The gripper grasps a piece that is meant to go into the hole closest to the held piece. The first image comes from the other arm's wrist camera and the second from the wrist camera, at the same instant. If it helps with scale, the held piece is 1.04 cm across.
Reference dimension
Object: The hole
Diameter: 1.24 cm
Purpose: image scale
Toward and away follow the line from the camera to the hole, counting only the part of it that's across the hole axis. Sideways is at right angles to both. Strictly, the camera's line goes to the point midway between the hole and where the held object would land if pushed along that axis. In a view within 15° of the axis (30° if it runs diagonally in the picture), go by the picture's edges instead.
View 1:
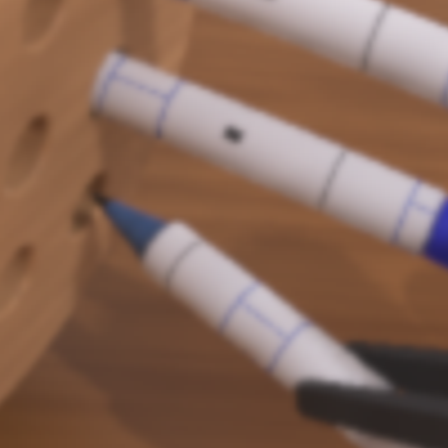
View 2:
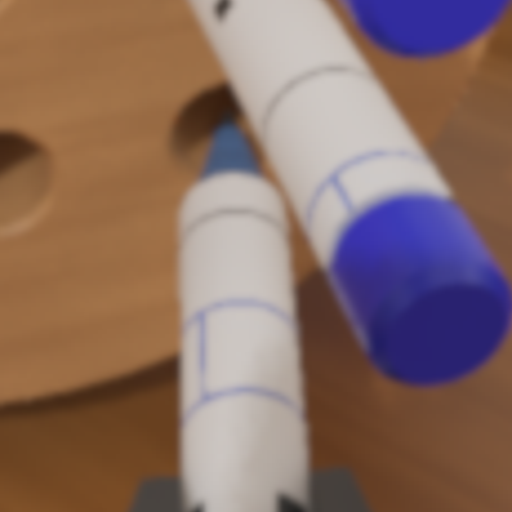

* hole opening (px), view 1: [89, 206]
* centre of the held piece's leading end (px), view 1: [93, 194]
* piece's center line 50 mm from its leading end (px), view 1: [314, 367]
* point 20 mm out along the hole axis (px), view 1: [189, 252]
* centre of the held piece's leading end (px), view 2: [228, 115]
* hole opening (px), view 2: [229, 135]
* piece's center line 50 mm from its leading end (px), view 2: [245, 477]
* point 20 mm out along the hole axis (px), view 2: [279, 239]
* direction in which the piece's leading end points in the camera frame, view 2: [-0.04, -0.62, 0.79]
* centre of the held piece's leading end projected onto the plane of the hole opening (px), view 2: [227, 113]
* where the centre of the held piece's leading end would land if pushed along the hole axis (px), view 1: [91, 194]
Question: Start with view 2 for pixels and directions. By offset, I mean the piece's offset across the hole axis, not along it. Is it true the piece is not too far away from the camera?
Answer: Yes
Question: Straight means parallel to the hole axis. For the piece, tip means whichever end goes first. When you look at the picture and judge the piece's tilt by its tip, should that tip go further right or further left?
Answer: The tip should go further left.
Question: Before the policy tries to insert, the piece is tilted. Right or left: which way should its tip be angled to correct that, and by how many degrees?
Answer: Left, 14 degrees
